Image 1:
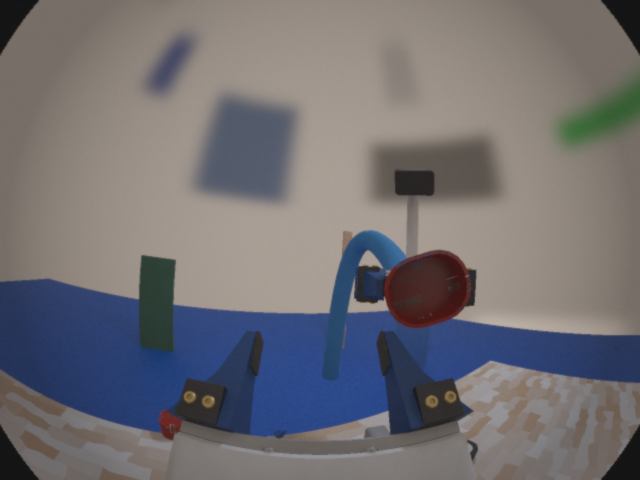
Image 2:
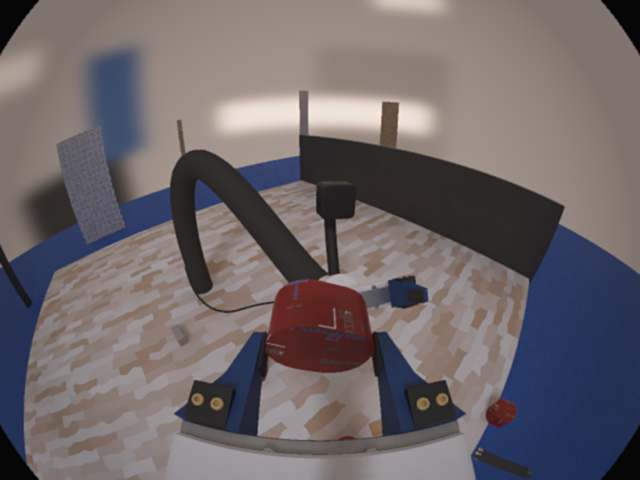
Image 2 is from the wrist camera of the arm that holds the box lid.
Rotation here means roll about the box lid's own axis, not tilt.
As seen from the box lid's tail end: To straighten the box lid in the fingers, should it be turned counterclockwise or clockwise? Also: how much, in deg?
18 deg counterclockwise
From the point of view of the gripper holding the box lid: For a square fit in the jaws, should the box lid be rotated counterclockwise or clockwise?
counterclockwise
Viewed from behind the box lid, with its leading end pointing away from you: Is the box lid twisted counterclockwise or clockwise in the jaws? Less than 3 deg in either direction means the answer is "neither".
clockwise
